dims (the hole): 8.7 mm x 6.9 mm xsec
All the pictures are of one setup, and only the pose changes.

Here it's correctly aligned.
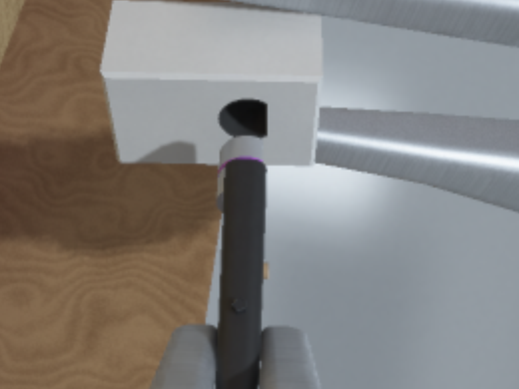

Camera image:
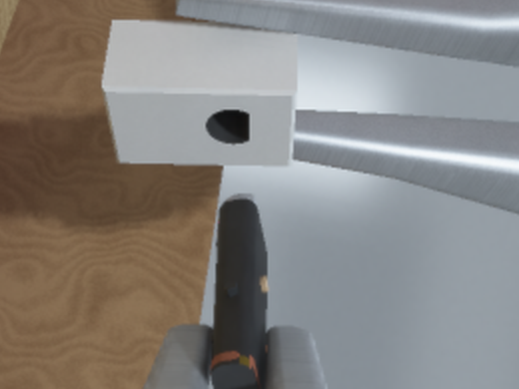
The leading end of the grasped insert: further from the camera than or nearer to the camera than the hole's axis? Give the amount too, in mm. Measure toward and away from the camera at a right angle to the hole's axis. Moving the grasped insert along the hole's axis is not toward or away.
2 mm nearer
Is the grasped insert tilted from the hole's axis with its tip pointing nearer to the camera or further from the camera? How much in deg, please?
26 degrees further
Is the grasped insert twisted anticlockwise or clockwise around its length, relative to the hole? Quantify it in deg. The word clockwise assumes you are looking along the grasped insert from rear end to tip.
11 degrees anticlockwise
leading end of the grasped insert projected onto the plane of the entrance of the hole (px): (247, 121)

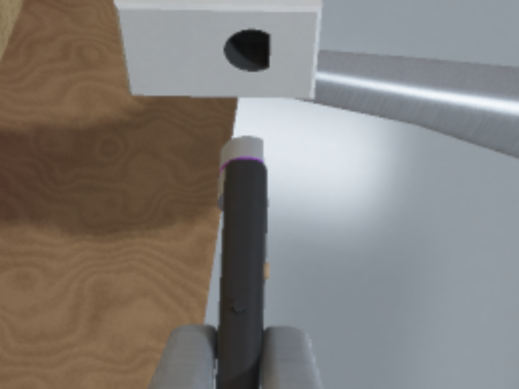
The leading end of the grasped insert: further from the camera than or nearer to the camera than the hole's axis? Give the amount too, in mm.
0 mm
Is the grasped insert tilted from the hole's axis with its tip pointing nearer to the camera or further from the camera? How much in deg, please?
0 degrees
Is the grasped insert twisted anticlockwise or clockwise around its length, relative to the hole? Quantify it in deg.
2 degrees anticlockwise
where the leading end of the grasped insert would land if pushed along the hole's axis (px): (252, 51)

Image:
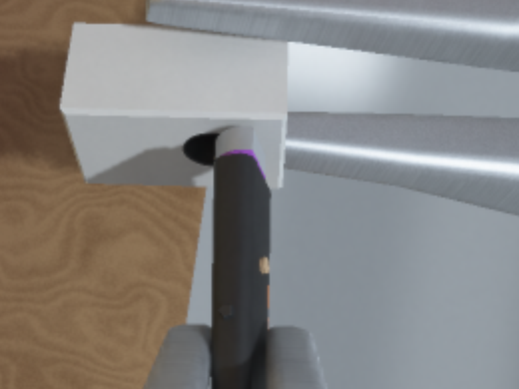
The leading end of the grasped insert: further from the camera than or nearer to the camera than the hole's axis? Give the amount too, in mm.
4 mm nearer
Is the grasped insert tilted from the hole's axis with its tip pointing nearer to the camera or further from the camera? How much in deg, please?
2 degrees further
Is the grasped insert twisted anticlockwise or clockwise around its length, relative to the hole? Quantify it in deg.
16 degrees anticlockwise
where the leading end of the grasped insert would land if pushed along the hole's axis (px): (244, 135)
